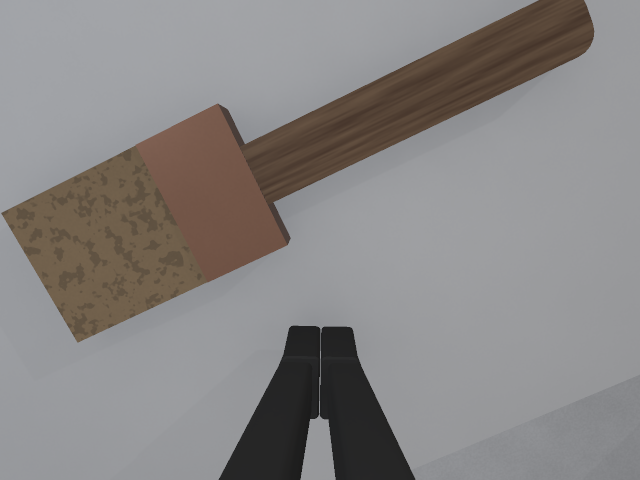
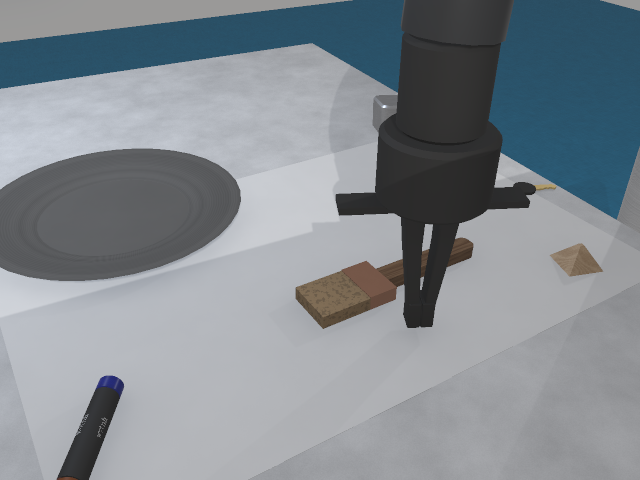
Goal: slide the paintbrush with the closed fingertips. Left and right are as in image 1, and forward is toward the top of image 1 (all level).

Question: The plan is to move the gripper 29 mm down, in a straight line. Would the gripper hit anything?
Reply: Yes
